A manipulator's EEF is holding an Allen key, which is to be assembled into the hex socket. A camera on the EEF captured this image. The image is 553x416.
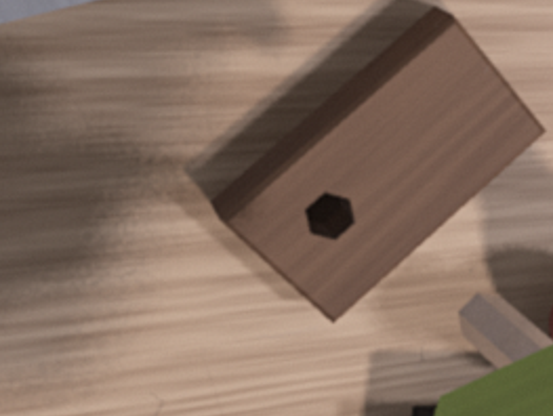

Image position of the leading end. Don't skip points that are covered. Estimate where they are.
(480, 314)
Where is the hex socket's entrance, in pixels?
(330, 216)
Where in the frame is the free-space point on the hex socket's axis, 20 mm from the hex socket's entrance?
(365, 260)
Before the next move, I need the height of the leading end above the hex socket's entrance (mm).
36.6
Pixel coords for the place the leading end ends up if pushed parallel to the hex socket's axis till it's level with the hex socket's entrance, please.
(400, 228)
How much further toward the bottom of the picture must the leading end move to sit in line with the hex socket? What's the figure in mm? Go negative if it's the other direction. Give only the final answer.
-3.8
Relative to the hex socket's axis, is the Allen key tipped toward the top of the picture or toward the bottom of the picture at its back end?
down
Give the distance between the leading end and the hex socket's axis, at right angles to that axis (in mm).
10.9
